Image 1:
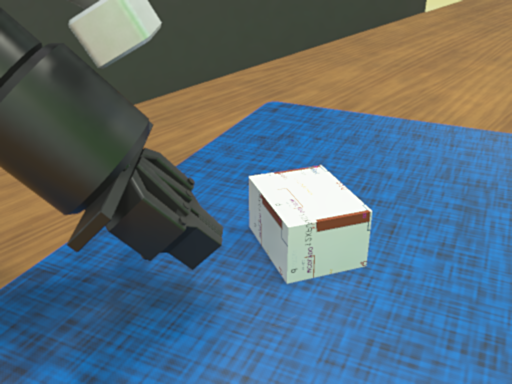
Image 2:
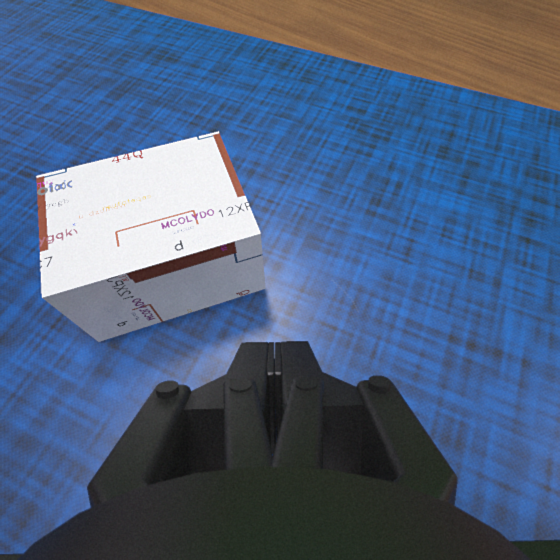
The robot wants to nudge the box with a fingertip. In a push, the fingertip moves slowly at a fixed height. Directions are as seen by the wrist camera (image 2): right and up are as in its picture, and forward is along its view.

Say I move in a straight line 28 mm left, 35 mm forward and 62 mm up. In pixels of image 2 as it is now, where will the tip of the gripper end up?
[203, 191]

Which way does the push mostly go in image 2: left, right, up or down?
up

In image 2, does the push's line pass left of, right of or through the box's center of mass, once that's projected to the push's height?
Right of it

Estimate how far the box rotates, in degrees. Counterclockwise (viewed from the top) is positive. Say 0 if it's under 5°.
45

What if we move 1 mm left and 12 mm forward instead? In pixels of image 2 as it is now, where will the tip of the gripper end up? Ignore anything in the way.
[272, 367]

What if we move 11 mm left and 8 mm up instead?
[236, 350]
